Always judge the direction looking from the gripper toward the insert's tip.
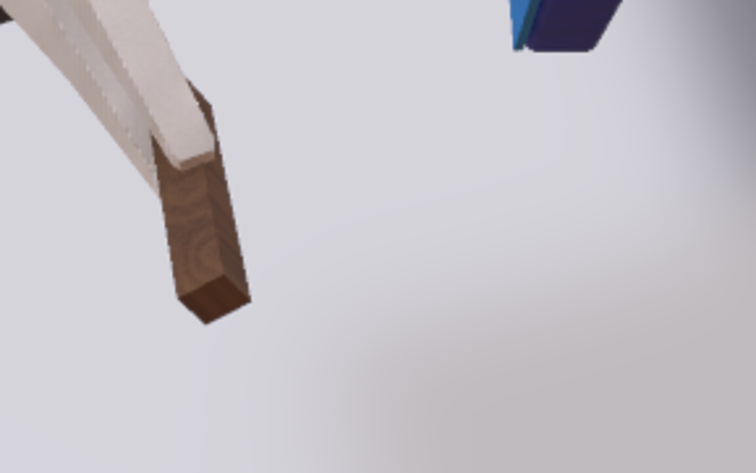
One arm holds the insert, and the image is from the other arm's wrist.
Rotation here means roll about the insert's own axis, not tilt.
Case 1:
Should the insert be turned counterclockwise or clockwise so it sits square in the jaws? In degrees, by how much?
counterclockwise, 28.0°
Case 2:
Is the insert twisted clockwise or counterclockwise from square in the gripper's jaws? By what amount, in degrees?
clockwise, 28.0°
